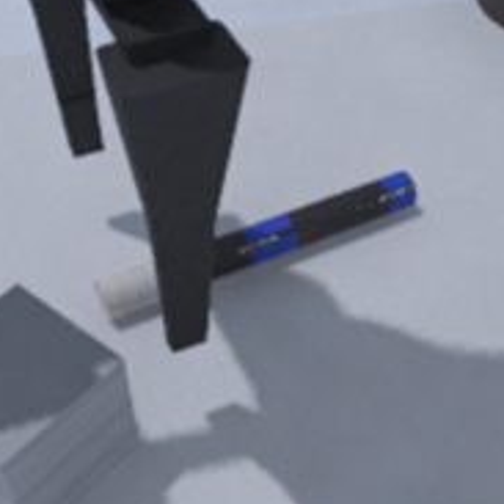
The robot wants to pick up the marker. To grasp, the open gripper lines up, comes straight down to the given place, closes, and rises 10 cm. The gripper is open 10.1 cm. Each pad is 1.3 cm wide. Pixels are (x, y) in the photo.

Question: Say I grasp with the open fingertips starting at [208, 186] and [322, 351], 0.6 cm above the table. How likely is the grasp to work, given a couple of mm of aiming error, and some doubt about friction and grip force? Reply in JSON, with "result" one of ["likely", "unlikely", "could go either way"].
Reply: {"result": "likely"}
